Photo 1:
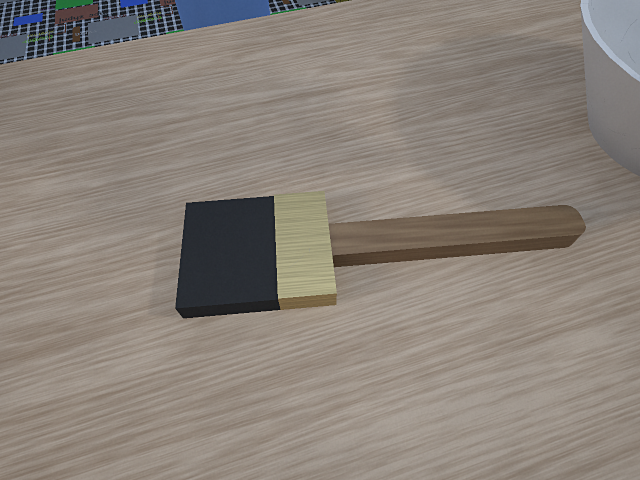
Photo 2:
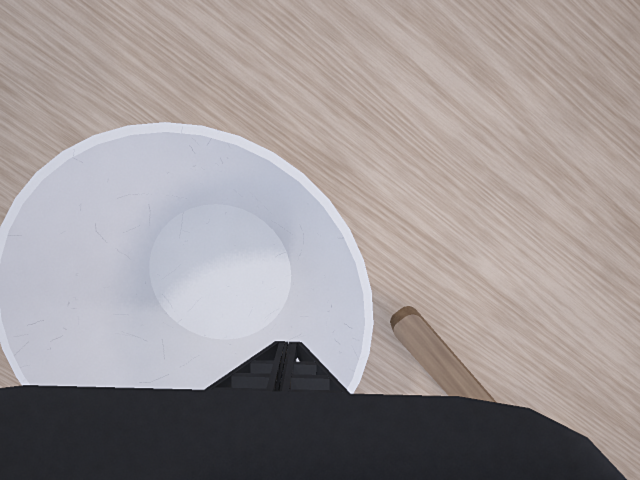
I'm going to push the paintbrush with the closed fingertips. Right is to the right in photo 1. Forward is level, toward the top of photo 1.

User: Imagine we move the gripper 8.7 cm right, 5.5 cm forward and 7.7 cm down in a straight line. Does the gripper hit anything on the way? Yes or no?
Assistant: Yes
